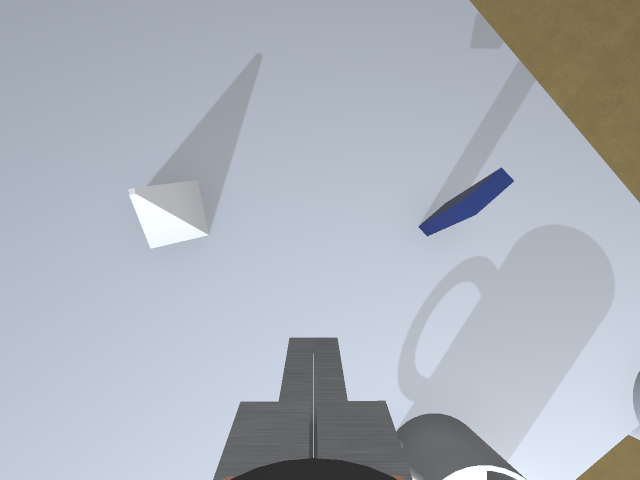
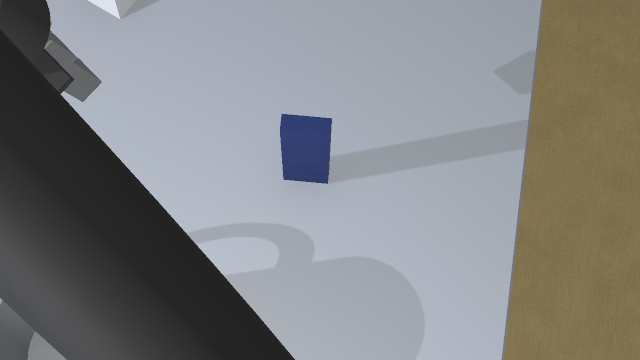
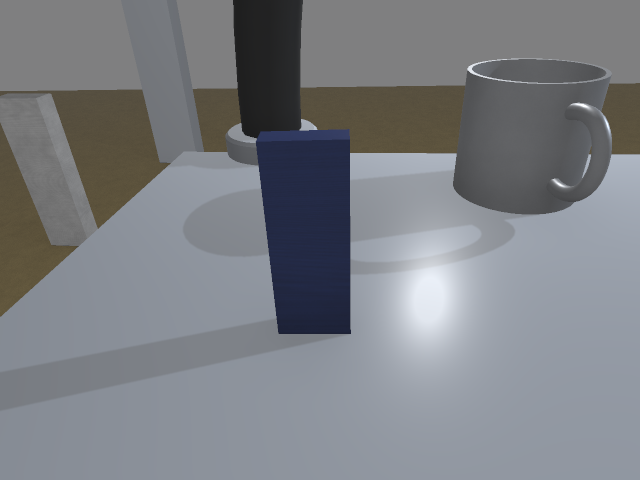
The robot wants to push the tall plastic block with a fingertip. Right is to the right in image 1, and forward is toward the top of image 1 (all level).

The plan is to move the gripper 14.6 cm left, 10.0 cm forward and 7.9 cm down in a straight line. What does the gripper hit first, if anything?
The pyramid
